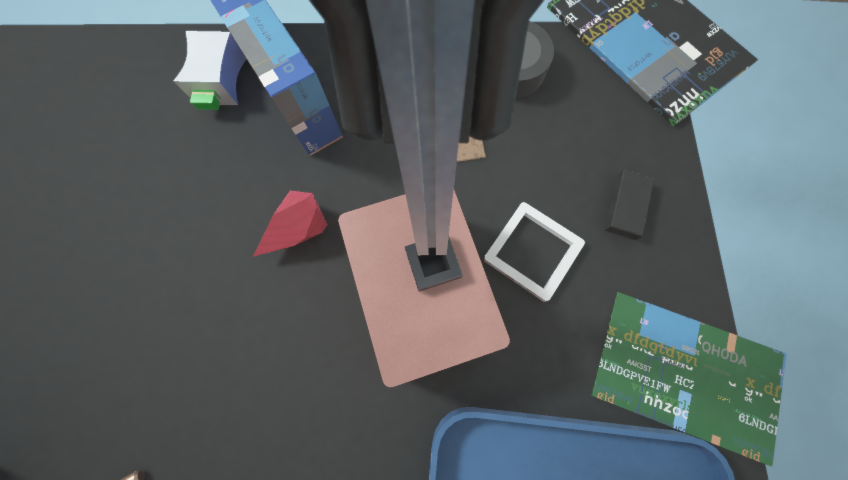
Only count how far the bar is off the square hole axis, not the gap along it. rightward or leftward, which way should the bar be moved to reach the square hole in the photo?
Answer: rightward
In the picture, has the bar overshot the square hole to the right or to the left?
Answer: It has overshot to the left.
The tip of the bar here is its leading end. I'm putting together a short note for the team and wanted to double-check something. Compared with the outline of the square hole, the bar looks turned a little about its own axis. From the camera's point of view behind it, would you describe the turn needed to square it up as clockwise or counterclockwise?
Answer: Counterclockwise
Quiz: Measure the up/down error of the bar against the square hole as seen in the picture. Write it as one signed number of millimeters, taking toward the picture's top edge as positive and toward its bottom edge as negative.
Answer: +2.2 mm
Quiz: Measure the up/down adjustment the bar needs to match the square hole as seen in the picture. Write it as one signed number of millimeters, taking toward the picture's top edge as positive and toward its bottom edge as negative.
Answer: -2.2 mm
